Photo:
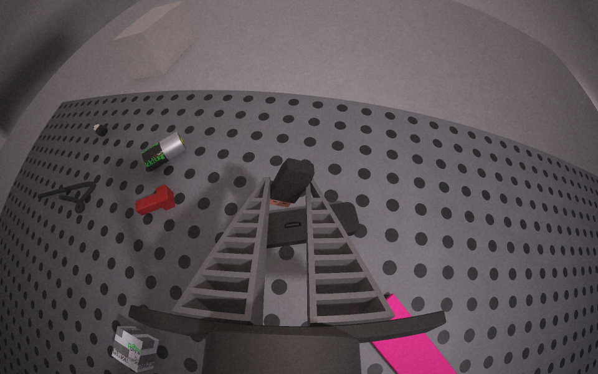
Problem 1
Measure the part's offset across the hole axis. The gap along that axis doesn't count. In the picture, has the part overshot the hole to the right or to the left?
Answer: It has overshot to the left.
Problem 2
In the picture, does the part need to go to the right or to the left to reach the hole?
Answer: It needs to go to the right.
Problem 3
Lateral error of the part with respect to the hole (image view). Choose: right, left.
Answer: Left
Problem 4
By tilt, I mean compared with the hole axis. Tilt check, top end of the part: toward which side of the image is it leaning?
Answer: Right
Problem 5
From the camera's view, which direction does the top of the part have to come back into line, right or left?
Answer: Left
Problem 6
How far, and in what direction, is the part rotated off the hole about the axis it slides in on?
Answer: 8 degrees clockwise
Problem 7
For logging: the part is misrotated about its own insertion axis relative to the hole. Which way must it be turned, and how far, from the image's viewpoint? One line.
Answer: counterclockwise 8 degrees
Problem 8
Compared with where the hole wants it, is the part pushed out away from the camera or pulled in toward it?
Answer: Pulled in
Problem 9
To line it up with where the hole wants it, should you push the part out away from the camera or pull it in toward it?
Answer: Push out
